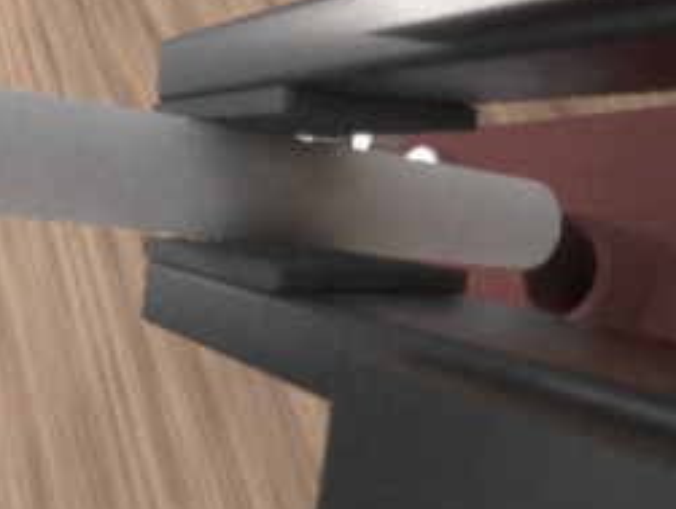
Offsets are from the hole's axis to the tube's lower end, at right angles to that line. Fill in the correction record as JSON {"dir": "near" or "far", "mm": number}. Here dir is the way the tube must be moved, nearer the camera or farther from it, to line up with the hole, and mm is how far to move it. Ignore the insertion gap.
{"dir": "near", "mm": 4.2}

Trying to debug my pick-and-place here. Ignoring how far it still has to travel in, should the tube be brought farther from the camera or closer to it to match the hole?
Closer

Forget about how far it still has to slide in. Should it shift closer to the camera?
Yes

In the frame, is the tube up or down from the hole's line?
It's up from the line in the frame.

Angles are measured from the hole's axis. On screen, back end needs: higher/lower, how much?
Higher, 5°

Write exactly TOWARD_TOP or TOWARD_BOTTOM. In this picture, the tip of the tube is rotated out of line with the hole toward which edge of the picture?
TOWARD_TOP
